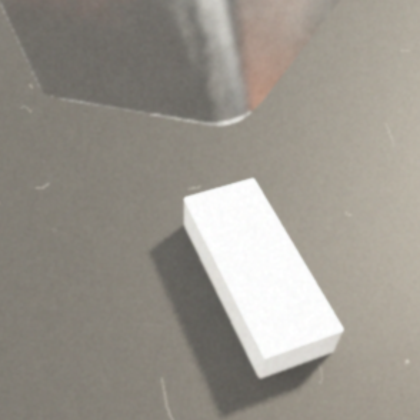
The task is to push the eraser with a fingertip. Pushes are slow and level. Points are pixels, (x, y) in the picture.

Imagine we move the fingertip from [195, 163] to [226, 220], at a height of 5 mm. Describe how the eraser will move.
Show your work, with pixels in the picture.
In the picture, it goes mostly down.
The center of mass is at [256, 272].
The push's line passes through the center of mass.
Pushing down, through the center of mass, slides it with almost no turn.
Answer: It slides along with almost no turn.
